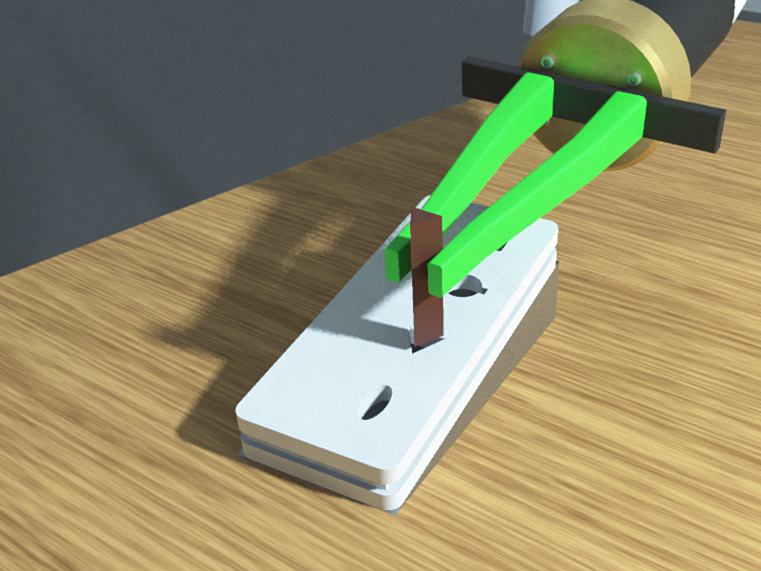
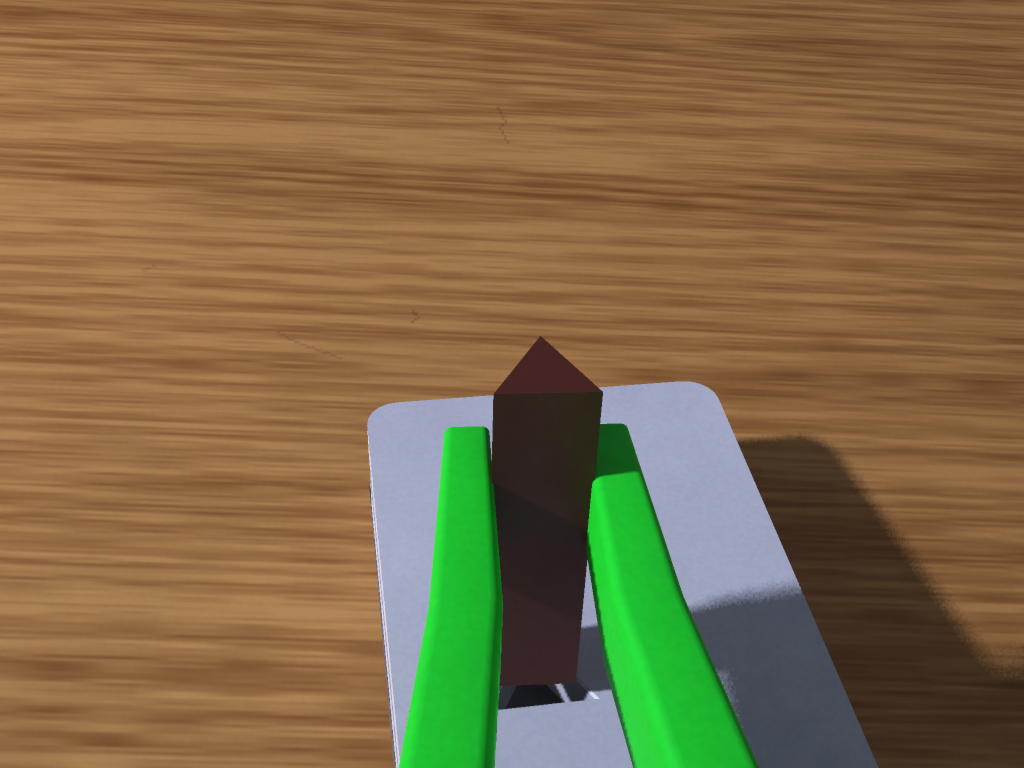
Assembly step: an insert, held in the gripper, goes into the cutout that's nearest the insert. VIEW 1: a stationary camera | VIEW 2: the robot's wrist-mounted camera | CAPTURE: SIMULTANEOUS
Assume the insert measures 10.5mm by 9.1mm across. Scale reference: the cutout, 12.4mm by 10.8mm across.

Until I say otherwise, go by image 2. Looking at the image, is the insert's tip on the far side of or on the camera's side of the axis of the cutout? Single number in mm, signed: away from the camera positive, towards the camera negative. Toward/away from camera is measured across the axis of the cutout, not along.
0.2
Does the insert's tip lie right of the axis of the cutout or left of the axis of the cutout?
left
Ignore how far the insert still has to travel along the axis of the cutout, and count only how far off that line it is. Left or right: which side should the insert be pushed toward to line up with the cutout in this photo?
right
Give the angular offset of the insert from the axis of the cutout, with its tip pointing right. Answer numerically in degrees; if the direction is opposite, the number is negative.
0
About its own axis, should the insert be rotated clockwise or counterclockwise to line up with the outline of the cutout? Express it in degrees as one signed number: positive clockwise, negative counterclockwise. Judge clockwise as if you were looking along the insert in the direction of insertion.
-5
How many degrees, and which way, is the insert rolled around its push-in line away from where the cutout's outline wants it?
5° clockwise.
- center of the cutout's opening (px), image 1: (422, 339)
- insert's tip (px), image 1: (424, 335)
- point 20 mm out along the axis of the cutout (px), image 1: (420, 288)
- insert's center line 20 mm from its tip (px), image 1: (422, 284)
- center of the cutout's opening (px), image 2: (538, 678)
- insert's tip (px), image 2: (529, 664)
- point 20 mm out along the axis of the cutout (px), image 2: (545, 563)
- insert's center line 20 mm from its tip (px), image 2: (535, 546)
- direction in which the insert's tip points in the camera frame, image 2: [-0.03, 0.78, 0.63]
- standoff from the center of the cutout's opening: 2.3 mm
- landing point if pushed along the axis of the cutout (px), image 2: (528, 676)
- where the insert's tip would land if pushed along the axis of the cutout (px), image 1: (424, 341)
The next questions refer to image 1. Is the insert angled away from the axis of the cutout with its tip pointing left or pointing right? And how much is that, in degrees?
0 deg
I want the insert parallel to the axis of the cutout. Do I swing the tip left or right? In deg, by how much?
0 deg
